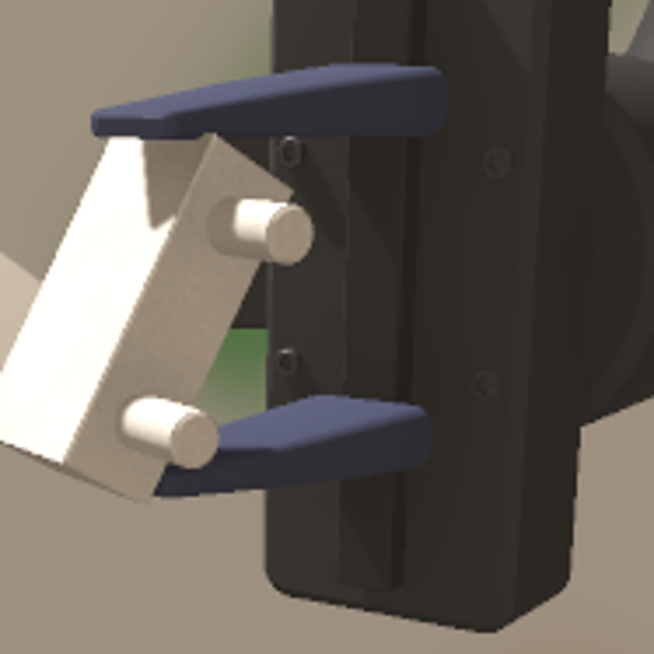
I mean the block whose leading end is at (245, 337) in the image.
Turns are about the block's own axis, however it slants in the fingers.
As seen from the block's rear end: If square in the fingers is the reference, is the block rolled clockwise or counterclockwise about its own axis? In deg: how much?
counterclockwise, 30 degrees
